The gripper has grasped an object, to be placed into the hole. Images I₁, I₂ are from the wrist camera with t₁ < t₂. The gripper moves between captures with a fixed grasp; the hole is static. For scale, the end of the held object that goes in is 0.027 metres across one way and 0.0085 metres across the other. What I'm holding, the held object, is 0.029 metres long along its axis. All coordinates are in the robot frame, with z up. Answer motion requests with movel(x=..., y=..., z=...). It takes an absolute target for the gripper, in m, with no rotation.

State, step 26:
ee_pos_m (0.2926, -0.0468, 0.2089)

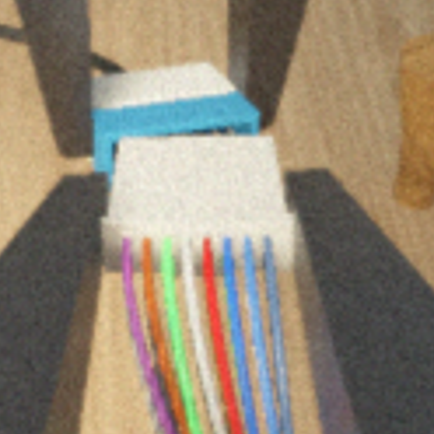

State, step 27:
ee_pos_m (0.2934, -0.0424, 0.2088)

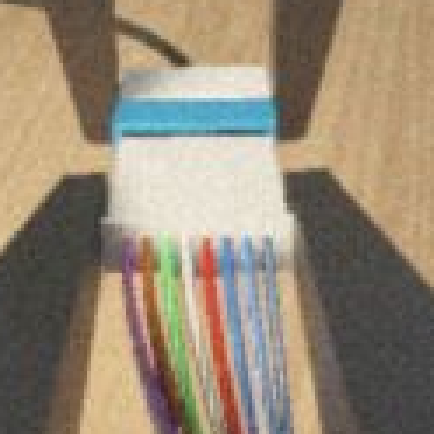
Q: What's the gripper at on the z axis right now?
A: 0.2088
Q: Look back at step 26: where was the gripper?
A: (0.2926, -0.0468, 0.2089)
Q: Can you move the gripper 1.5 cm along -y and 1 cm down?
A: movel(x=0.2934, y=-0.0574, z=0.1988)
